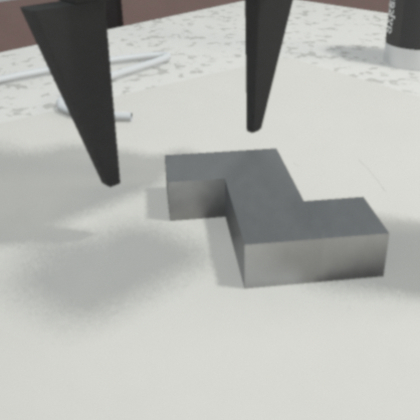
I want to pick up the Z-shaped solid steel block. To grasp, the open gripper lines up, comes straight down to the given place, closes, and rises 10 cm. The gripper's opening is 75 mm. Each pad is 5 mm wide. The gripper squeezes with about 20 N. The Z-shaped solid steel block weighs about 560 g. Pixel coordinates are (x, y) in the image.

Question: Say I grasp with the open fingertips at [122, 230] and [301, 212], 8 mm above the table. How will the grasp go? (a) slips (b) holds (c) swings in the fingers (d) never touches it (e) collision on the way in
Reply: b
